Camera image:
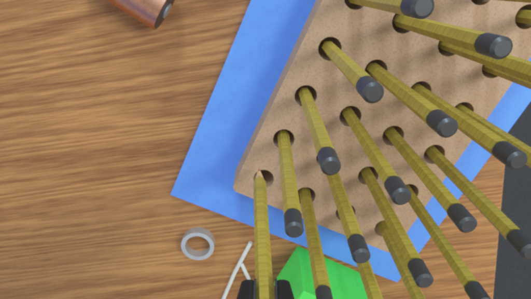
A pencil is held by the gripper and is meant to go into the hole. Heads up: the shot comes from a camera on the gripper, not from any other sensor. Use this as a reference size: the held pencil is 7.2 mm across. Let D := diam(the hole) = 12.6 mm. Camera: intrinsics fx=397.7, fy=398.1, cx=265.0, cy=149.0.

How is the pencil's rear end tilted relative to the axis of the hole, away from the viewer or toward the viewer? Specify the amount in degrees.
3.4 deg away

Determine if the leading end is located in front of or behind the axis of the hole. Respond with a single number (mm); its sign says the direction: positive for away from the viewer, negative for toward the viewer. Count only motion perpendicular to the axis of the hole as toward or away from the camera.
-8.7

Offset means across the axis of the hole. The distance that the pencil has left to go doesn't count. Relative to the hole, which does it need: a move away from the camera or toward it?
away

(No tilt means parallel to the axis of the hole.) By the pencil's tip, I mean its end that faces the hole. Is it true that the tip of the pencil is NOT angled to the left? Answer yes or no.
no
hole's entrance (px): (263, 179)
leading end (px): (258, 169)
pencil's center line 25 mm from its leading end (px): (259, 191)
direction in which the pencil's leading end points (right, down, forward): [-0.04, -0.44, 0.90]
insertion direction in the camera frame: [0.00, -0.39, 0.92]
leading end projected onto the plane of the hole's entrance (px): (259, 166)
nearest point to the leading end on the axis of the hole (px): (263, 182)
